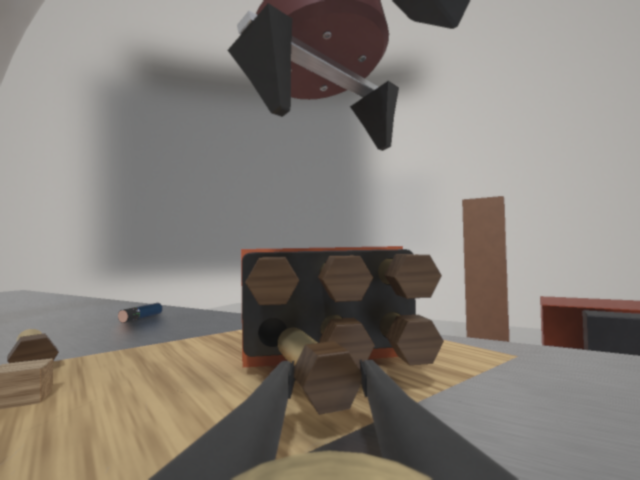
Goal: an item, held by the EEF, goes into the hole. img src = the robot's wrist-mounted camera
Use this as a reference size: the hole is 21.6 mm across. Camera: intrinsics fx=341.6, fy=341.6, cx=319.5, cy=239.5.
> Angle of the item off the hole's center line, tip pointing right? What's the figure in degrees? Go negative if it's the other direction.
-11
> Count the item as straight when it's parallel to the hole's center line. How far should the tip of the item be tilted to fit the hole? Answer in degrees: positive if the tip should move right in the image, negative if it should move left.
+11°
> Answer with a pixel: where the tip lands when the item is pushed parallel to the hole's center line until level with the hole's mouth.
(290, 335)
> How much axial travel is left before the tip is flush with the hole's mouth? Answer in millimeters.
Hard to tell from nearly end-on: roughly 3 to 30 mm. A look from the side would settle it.
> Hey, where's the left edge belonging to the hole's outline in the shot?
(258, 332)
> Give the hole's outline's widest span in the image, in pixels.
30 px
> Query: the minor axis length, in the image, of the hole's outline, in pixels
29 px
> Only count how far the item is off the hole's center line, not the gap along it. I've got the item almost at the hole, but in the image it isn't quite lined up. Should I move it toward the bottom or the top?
top
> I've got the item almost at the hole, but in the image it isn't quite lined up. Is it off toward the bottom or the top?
bottom
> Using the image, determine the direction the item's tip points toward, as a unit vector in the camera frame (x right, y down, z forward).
[-0.34, 0.03, 0.94]
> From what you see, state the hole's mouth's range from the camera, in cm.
26.5 cm
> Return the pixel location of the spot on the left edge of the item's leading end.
(279, 342)
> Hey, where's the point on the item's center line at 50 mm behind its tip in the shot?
(315, 364)
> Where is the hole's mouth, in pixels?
(272, 332)
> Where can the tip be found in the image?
(291, 341)
